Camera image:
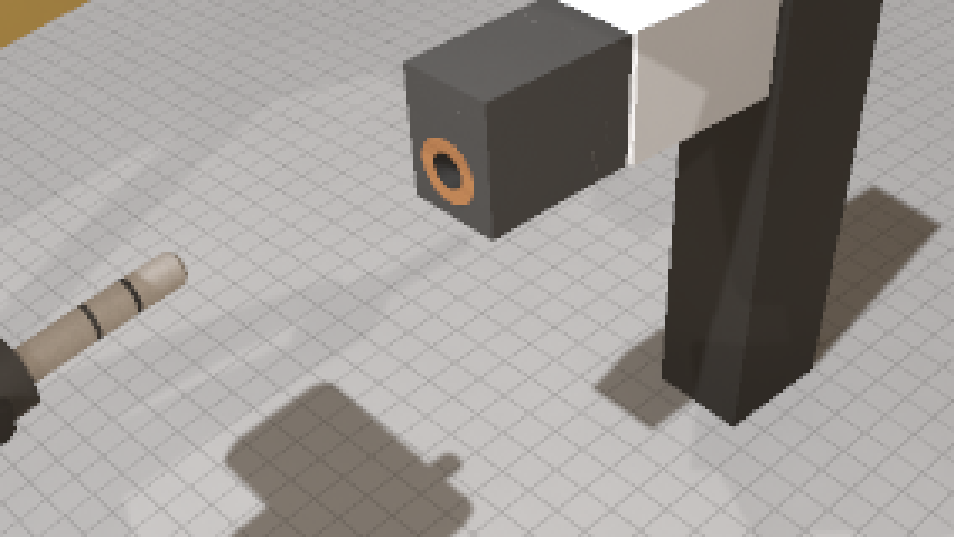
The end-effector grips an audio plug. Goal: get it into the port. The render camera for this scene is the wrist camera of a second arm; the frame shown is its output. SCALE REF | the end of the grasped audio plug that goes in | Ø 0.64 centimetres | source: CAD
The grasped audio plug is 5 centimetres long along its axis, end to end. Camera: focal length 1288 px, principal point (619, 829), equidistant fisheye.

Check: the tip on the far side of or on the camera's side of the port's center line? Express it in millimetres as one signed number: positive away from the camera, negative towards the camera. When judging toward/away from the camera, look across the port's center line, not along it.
+10.5
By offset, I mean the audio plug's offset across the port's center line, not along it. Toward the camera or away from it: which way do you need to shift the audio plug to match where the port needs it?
Toward
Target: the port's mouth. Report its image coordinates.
(447, 171)
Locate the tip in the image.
(179, 265)
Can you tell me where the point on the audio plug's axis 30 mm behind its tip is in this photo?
(18, 370)
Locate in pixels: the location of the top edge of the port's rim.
(437, 153)
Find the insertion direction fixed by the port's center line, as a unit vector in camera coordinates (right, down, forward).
[0.70, -0.64, 0.33]
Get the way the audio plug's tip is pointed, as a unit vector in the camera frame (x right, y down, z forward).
[0.70, -0.64, 0.33]
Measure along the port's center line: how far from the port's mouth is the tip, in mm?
43.3 mm
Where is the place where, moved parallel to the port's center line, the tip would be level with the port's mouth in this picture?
(394, 141)
